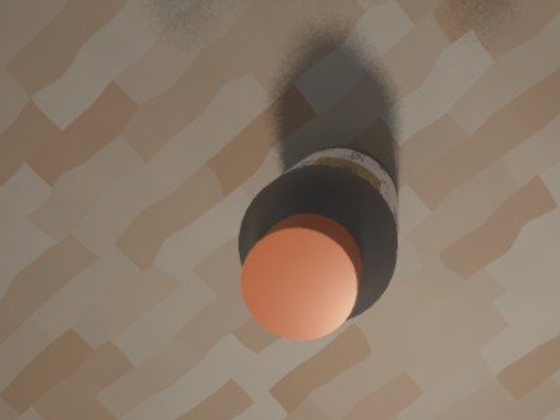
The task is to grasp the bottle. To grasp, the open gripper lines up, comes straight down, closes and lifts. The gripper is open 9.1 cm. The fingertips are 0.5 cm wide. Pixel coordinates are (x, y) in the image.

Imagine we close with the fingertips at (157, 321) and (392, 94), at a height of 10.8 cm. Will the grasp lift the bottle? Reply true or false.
false
